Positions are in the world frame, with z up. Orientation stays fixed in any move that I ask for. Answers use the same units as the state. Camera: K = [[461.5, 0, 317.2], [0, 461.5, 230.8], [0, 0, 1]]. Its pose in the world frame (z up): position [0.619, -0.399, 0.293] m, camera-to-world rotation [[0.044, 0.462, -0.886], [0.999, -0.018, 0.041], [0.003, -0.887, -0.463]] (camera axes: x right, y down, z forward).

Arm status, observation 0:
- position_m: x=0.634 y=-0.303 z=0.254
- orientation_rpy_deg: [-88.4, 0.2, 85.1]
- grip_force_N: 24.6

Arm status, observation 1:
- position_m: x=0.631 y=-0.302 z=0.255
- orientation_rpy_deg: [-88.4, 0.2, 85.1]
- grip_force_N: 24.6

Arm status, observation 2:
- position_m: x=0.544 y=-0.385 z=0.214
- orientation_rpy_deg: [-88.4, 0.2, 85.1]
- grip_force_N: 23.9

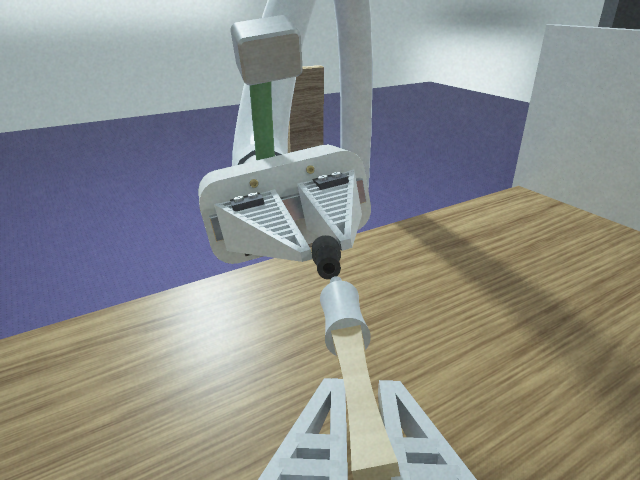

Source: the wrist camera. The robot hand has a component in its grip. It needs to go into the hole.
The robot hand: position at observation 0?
x=0.634 y=-0.303 z=0.254
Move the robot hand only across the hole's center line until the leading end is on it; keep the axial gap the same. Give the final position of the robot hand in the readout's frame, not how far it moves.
x=0.545 y=-0.386 z=0.208
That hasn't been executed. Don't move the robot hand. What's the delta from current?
x=0.000 y=0.000 z=0.000
